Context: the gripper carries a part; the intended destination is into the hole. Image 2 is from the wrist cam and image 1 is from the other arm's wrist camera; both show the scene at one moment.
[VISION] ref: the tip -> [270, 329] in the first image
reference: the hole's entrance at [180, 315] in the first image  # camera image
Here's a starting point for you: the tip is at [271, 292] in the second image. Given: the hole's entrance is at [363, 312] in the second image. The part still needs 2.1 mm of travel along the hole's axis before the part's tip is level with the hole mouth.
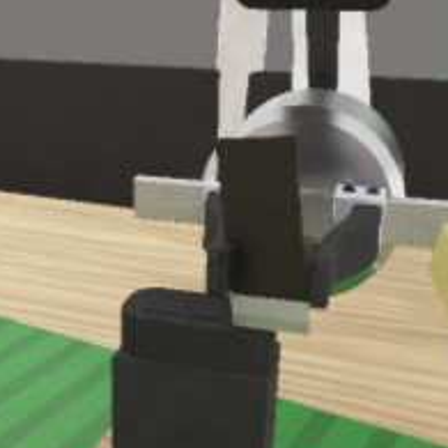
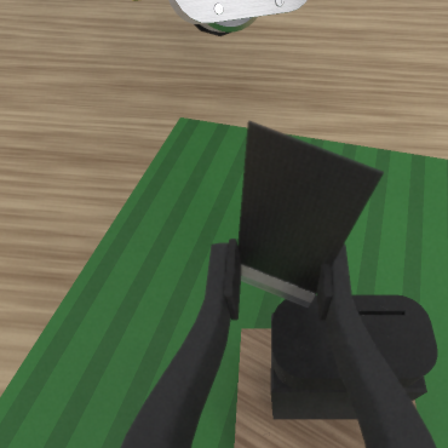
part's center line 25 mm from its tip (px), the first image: [263, 249]
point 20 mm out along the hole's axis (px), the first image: [182, 255]
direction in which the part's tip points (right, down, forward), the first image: [0.13, 0.96, 0.24]
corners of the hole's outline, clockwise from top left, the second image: [323, 310], [404, 310], [405, 314], [323, 314]
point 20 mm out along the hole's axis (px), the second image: [380, 280]
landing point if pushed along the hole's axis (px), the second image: [271, 295]
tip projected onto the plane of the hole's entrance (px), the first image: [270, 336]
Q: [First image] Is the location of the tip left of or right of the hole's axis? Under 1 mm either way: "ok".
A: right
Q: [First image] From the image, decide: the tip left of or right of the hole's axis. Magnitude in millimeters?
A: 28 mm right
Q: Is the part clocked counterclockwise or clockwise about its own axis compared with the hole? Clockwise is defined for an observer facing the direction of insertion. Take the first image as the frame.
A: clockwise
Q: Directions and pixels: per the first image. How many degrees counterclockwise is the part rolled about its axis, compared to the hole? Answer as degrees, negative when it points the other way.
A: -20
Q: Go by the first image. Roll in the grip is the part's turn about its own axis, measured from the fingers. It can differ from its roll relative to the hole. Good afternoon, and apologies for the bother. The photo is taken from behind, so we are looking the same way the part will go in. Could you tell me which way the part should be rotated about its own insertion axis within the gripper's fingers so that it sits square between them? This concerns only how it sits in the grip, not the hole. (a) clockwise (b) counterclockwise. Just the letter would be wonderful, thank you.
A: b
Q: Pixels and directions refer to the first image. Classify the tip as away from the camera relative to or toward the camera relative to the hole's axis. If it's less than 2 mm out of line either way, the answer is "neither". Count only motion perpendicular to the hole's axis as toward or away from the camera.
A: toward
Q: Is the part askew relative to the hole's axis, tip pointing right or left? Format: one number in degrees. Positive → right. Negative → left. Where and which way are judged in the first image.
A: 8
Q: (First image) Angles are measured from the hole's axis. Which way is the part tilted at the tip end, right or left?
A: Right
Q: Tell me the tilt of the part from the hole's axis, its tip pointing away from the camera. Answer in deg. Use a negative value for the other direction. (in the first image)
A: -4
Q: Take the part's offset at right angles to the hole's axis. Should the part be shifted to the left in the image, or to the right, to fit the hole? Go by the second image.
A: It should be shifted to the right.
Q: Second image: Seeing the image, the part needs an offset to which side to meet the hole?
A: The right
